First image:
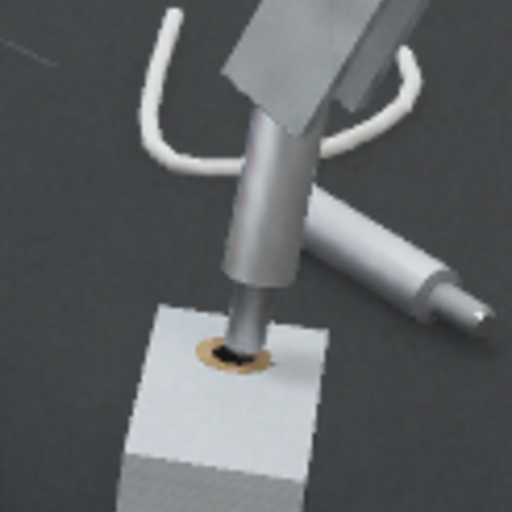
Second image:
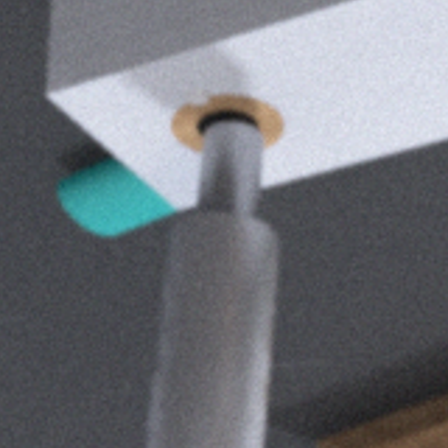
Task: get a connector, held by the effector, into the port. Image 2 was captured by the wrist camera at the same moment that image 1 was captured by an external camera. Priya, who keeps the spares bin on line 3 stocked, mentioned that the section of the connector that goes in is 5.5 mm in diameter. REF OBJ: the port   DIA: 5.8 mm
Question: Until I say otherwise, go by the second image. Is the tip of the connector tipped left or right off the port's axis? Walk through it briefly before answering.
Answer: Tip at [235, 131]
20 mm back along its center line: [215, 332]
If it were straight, that would be at [237, 333]
The difference has a component of 21.6 px left
At about 11.96 px/mm, that's 21.6 / 11.96 = 1.8 mm
Its back end leans asin(1.8 / 20) = 5° that way, so its tip points right
So: right

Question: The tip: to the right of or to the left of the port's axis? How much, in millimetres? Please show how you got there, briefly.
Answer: Tip at [235, 131], port at [227, 126]
Gap along the axis ≈ 1.6 mm
Pushed straight in, it lands at [234, 117]
Its miss has a component of 7.0 px right
Scale that way ≈ 11.03 px/mm
Offset = 7.0 / 11.03 = 0.6 mm
So: right, 0.6 mm
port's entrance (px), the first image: [234, 355]
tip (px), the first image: [242, 350]
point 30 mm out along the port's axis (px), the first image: [265, 148]
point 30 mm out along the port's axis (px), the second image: [230, 434]
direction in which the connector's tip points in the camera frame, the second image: [0.04, -0.90, 0.44]
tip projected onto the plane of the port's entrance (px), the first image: [241, 361]

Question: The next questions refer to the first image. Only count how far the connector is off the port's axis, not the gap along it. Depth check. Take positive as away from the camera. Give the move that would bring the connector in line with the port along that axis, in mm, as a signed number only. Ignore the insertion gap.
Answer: +1.3

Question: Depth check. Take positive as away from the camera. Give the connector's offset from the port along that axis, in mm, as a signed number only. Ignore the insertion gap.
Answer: -1.3
